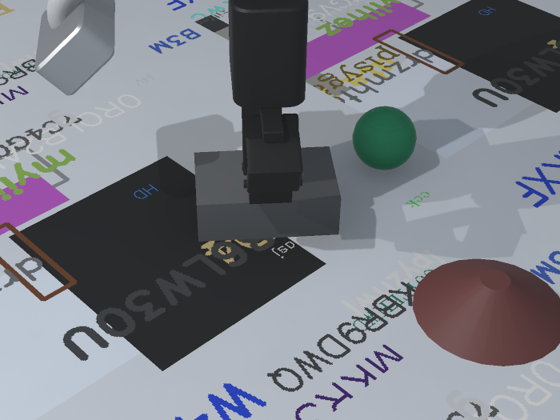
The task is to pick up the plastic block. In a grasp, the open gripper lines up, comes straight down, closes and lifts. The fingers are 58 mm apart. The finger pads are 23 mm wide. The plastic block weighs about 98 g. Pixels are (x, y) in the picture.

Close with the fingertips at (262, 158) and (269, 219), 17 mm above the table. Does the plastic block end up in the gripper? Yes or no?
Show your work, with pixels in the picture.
Way in: clear.
The fingers overlap it by 10 mm from their tips.
Width at the pads: 50 mm
Once gripped, the pads press on it head-on.
Weight: about 98 g
Center of mass: (265, 192), 0 mm horizontally from the middle of where it's gripped
The pads can hold that.
Answer: Yes
